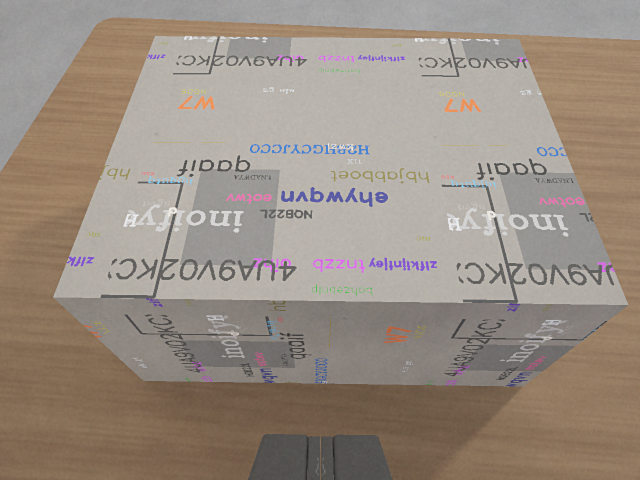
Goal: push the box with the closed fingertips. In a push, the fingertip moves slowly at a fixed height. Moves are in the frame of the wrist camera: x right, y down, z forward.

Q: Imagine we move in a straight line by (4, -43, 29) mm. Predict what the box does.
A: It slides along with almost no turn.

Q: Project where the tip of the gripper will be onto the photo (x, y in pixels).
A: (336, 243)
